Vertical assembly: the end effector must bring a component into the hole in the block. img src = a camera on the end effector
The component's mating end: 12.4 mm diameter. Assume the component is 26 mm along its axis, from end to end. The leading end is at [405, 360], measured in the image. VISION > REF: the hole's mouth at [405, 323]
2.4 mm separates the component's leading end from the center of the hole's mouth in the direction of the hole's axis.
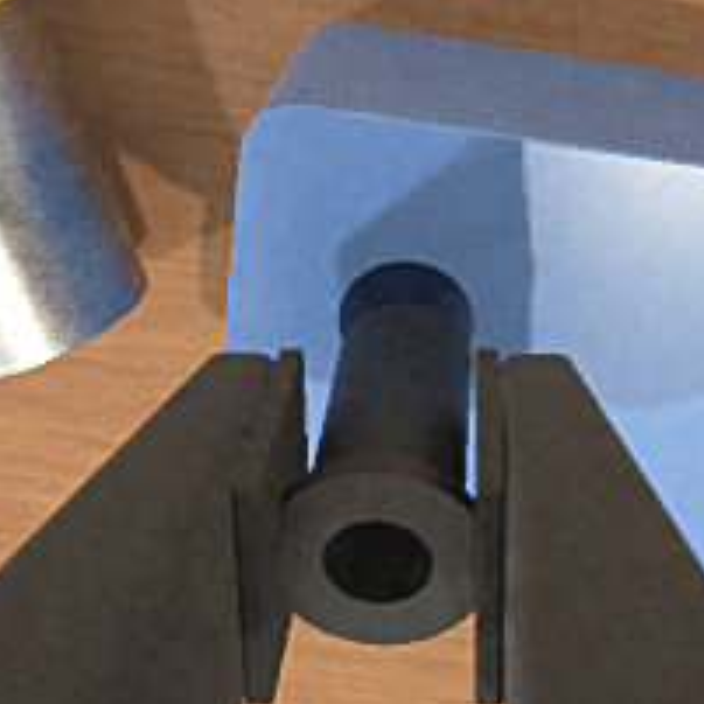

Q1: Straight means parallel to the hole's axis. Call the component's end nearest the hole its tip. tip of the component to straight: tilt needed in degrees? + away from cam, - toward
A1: +6°
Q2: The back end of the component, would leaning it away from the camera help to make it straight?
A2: No
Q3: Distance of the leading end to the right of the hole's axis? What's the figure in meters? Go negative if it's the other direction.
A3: 0.000
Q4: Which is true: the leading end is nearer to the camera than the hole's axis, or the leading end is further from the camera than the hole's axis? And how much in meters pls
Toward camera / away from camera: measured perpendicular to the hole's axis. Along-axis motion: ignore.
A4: further, 0.003 m
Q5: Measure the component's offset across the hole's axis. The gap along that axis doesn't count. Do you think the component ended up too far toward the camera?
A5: No
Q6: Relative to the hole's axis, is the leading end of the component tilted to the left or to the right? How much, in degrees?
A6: 0 degrees
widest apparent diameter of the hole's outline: 136 px
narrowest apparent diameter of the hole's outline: 121 px
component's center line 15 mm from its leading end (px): [391, 466]
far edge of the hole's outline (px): [398, 382]
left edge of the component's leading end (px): [339, 351]
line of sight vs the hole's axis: 28 degrees
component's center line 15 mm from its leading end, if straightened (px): [394, 451]
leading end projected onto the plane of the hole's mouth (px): [407, 348]
